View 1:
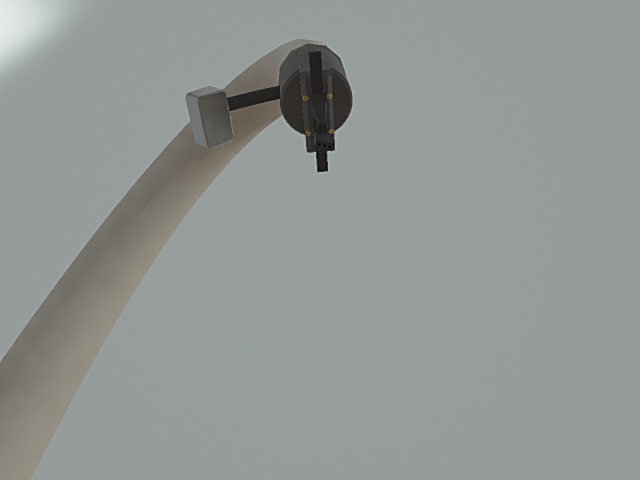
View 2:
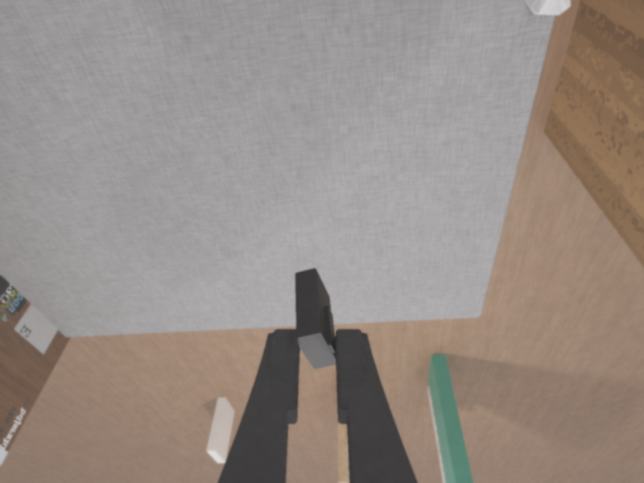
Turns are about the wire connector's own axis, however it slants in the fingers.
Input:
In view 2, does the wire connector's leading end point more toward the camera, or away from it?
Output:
Away
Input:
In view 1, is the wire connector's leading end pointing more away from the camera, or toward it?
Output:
Toward
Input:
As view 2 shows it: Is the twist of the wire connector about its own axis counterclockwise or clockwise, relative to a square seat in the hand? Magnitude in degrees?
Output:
17° counterclockwise
